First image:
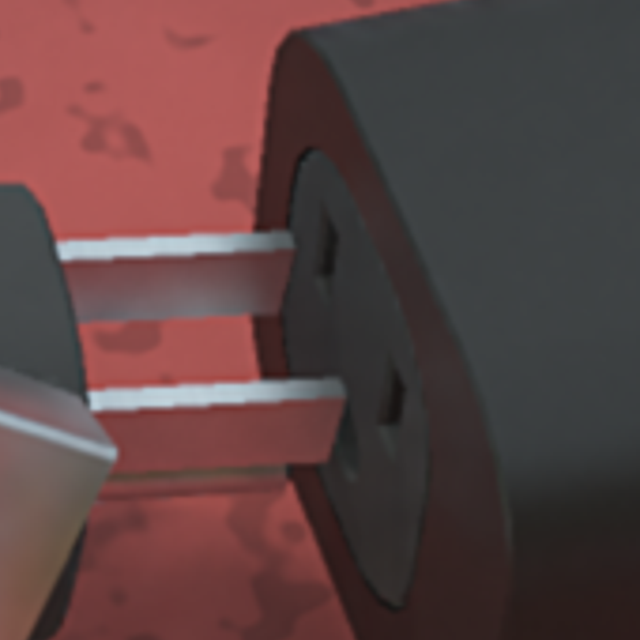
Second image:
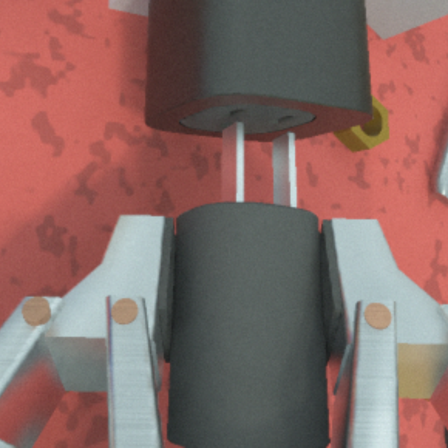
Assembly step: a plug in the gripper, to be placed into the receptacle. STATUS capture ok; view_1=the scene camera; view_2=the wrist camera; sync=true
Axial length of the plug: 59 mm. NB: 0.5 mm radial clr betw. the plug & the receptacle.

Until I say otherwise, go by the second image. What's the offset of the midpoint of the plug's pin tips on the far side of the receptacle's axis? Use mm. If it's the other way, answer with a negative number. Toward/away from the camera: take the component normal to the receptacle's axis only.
0

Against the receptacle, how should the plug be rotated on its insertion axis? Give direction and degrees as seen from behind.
Clockwise 3°

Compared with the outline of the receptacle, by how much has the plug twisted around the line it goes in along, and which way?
Anticlockwise, 3°.

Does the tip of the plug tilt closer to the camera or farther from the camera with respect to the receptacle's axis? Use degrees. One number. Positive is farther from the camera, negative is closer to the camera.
9
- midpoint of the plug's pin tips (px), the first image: (299, 397)
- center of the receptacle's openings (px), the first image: (350, 379)
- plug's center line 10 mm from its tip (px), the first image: (151, 404)
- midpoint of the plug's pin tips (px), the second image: (246, 137)
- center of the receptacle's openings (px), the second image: (246, 120)
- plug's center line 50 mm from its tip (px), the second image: (247, 389)
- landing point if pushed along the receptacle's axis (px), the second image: (246, 121)
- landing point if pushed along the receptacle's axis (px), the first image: (351, 386)

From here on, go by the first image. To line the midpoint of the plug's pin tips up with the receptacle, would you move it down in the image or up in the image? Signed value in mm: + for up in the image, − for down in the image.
0
